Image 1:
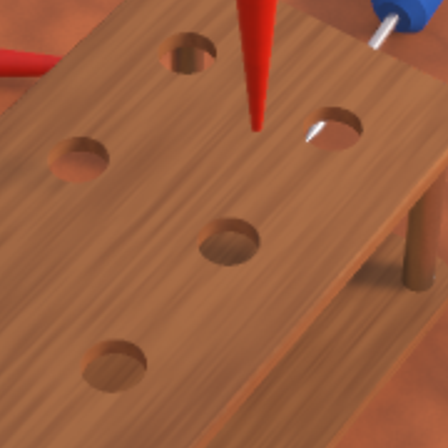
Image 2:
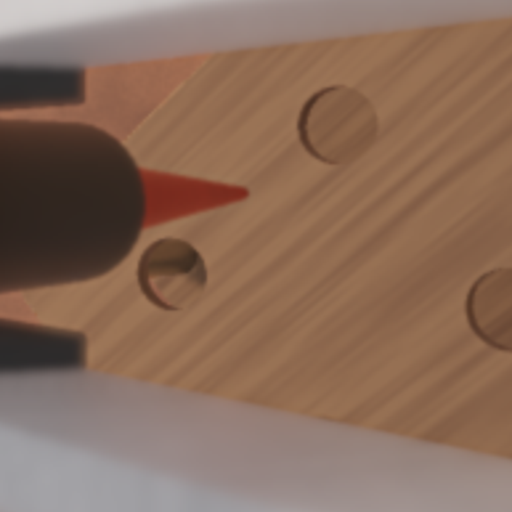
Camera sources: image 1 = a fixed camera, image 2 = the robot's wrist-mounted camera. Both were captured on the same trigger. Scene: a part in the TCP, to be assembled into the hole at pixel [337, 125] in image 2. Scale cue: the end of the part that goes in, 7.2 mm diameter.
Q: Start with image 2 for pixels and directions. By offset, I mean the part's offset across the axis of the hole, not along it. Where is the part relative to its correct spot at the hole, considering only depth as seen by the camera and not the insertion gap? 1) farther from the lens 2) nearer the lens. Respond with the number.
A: 1
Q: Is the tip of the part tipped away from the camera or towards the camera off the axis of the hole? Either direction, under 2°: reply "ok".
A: ok
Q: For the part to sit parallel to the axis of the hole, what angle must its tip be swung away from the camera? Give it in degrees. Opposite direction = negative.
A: -1.2
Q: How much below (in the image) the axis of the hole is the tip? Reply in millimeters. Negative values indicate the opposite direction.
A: 7
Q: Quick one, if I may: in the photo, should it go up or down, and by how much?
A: Up, 7 mm
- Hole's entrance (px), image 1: [228, 241]
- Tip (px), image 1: [256, 128]
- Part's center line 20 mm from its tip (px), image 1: [256, 19]
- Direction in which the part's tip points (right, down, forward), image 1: [-0.06, 0.70, 0.71]
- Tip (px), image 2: [241, 193]
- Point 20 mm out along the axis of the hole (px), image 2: [268, 120]
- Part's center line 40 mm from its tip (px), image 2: [60, 202]
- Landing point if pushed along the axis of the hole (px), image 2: [288, 191]
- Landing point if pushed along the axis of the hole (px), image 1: [254, 195]
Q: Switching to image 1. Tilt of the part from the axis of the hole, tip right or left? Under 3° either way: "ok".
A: ok
